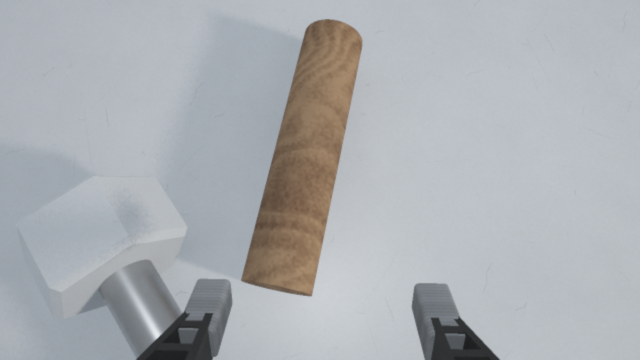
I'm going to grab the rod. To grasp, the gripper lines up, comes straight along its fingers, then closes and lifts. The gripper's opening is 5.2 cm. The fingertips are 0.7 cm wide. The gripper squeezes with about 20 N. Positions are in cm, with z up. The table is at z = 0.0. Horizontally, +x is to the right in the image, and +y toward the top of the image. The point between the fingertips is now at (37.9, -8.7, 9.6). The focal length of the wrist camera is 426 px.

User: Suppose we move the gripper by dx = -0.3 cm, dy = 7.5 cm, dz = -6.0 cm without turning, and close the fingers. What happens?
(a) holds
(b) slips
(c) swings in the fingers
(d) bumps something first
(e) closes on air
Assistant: b
